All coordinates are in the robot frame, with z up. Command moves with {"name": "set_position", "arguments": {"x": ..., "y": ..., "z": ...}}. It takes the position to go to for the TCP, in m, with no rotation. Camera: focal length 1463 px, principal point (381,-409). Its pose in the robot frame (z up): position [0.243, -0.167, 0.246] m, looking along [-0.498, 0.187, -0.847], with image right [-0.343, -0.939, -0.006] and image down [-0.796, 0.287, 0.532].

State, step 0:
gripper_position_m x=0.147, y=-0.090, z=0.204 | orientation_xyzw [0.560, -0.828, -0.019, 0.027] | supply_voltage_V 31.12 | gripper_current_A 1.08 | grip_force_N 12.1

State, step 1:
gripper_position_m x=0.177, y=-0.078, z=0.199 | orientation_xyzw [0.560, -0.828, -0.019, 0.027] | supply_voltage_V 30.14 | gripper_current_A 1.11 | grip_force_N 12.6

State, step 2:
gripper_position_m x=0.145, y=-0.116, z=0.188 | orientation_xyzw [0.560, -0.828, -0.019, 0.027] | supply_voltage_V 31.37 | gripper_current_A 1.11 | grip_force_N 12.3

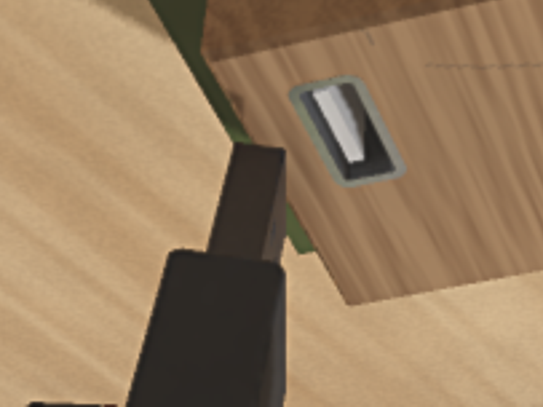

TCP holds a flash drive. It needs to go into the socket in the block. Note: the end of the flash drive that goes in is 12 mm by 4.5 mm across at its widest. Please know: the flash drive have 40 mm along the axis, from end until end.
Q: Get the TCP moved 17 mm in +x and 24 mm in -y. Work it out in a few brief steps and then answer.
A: Now at x=0.145, y=-0.116, z=0.188
Move by x=0.017, y=-0.024, z=0.000
x: 0.145 + 0.017 = 0.162
y: -0.116 - 0.024 = -0.140
z: 0.188 + 0.000 = 0.188
So: {"name": "set_position", "arguments": {"x": 0.162, "y": -0.140, "z": 0.188}}

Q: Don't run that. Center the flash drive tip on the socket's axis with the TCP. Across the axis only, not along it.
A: {"name": "set_position", "arguments": {"x": 0.147, "y": -0.125, "z": 0.188}}
